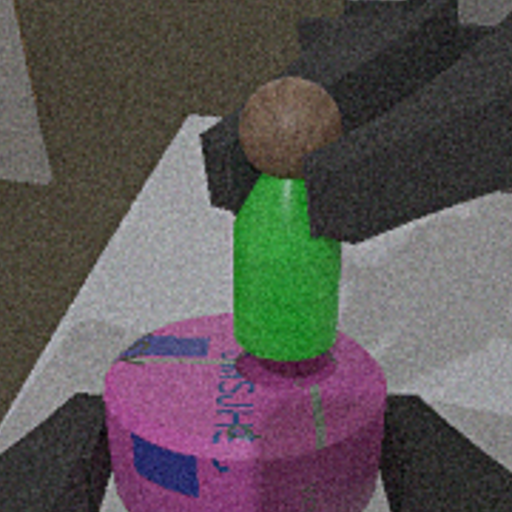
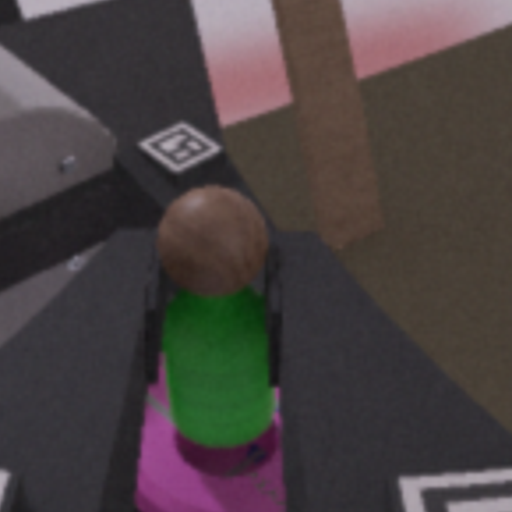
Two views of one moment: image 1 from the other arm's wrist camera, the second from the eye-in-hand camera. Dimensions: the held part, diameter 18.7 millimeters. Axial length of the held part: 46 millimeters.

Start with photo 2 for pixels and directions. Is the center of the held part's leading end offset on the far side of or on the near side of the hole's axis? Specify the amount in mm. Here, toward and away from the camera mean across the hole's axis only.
Far side, 1 mm
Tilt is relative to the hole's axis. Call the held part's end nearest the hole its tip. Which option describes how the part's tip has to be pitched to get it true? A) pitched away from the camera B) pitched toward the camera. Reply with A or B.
A
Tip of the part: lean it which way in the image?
Left
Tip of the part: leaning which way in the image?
Right
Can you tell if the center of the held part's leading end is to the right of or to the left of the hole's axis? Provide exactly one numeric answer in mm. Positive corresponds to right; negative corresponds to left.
-1
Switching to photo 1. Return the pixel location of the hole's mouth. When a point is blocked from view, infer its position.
[285, 363]
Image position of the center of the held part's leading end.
[285, 335]
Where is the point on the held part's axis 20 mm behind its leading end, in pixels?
[288, 232]
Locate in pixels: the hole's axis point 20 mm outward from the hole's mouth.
[287, 263]
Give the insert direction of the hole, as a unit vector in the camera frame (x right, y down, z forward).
[0.00, 0.97, 0.26]
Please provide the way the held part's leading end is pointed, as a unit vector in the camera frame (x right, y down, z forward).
[-0.01, 0.95, 0.31]
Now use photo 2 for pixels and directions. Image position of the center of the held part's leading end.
[222, 408]
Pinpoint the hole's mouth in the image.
[226, 435]
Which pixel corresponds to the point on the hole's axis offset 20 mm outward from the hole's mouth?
[227, 362]
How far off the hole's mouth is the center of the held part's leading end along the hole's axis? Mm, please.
6 mm
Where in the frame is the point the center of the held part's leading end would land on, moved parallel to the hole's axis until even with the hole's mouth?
[222, 430]
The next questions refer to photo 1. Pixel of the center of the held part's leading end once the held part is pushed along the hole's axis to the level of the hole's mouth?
[284, 366]
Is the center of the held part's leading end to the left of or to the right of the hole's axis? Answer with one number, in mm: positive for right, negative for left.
0
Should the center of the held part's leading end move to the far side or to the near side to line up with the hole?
Far side
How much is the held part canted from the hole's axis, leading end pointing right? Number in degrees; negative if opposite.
-1
